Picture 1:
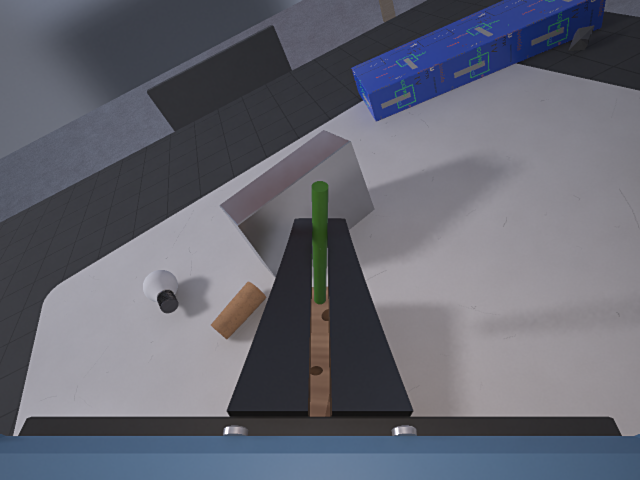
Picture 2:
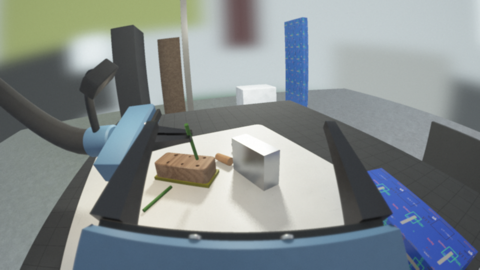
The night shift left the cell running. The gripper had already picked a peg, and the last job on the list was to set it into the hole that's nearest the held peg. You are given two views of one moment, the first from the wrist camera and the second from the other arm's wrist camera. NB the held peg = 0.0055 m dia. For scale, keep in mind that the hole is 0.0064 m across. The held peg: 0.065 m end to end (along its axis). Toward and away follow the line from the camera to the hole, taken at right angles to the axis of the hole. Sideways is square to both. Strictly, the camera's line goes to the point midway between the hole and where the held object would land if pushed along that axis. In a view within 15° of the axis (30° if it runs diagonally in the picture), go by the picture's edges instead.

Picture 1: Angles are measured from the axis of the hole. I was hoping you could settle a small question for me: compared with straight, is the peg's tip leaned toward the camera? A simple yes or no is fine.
No

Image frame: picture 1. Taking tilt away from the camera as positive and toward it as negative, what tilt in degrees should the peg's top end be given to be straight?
+12°

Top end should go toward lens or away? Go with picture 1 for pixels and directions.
away

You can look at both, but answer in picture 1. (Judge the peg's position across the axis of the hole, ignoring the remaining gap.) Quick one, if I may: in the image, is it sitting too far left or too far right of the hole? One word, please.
right

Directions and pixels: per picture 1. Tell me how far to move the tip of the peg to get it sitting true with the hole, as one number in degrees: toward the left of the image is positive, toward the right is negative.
-17°
